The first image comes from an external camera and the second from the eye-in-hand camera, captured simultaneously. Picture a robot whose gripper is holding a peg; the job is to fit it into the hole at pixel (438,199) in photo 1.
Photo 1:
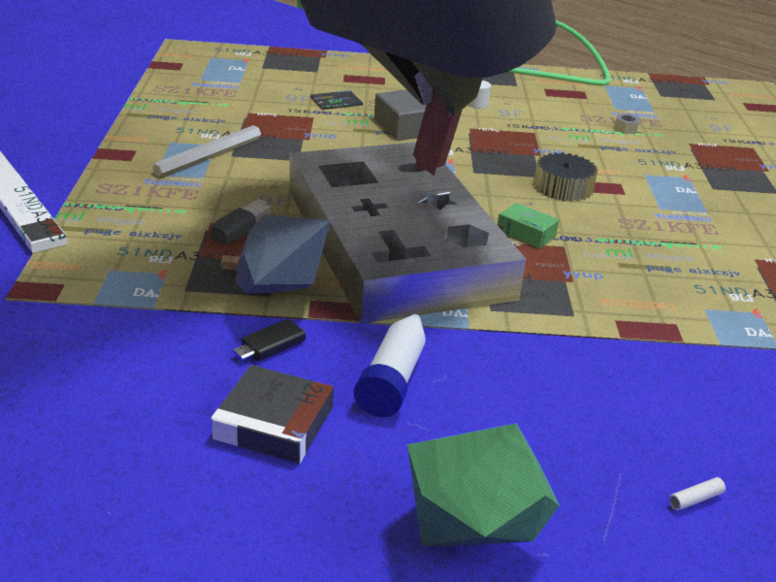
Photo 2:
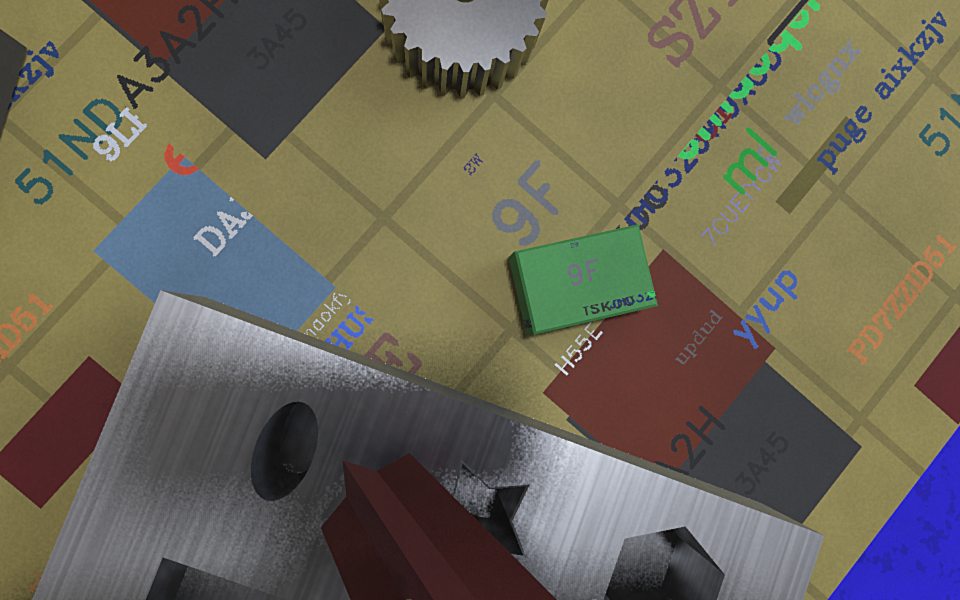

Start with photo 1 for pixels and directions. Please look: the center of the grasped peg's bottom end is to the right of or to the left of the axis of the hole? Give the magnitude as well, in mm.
8 mm left

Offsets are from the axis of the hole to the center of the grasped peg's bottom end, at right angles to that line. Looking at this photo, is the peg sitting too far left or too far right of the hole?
It's sitting too far left.

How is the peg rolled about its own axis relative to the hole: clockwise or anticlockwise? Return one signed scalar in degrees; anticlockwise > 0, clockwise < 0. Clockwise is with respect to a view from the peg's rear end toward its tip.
21

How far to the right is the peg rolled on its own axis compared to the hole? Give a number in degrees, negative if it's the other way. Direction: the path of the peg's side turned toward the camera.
21

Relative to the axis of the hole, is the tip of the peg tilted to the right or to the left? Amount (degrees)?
8 deg left

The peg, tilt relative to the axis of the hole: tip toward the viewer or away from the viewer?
away

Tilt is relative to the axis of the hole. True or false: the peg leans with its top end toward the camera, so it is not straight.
True

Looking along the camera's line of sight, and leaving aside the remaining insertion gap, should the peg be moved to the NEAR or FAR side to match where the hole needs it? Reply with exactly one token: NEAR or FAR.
NEAR

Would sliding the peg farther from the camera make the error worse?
Yes

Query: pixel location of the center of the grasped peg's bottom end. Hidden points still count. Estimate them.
(427, 163)

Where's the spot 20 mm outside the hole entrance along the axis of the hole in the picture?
(442, 167)

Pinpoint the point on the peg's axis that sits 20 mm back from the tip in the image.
(435, 137)

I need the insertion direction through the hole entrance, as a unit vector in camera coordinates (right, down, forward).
[-0.07, 0.83, 0.55]

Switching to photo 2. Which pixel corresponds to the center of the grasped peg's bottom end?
(376, 502)

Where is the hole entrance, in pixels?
(478, 520)

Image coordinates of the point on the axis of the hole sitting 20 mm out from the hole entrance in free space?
(487, 555)

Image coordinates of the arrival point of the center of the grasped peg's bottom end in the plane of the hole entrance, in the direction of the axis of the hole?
(381, 485)

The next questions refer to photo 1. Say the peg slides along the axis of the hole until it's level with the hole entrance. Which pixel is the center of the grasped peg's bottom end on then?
(425, 183)
